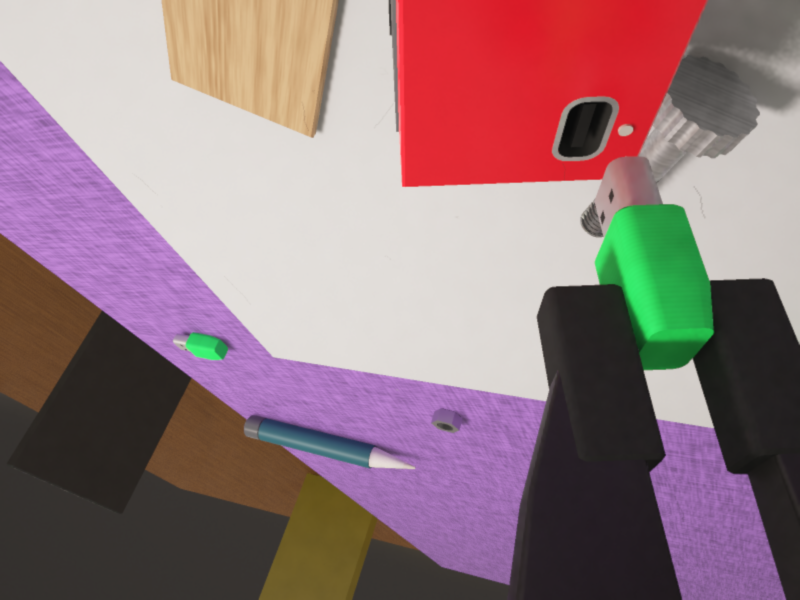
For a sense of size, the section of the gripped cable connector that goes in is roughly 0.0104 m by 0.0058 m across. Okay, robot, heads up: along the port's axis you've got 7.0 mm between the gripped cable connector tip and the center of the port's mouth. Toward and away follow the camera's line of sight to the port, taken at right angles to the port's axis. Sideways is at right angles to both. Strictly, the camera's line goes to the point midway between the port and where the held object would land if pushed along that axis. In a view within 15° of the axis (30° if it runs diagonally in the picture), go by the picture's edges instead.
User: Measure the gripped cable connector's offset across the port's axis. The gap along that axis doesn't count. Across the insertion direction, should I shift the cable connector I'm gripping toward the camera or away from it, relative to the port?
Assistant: I should shift it toward the camera.
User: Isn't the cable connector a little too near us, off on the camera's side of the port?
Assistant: No
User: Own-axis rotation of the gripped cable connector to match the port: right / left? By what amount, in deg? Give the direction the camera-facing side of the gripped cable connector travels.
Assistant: 0°
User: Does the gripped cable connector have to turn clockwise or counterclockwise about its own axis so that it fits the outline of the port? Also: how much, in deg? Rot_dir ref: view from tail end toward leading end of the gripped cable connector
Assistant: 0°
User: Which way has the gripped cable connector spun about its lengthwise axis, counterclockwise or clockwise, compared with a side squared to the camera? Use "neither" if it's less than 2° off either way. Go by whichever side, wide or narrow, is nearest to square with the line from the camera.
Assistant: Clockwise
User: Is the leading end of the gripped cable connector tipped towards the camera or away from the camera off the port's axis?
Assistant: Away
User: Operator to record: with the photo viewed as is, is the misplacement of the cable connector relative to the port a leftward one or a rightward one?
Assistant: Rightward
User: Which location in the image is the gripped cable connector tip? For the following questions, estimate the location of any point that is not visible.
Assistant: [620, 181]
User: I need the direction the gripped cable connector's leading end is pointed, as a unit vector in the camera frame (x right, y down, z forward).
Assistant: [-0.04, -0.85, 0.53]
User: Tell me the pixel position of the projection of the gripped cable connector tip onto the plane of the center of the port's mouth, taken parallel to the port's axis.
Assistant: [610, 144]
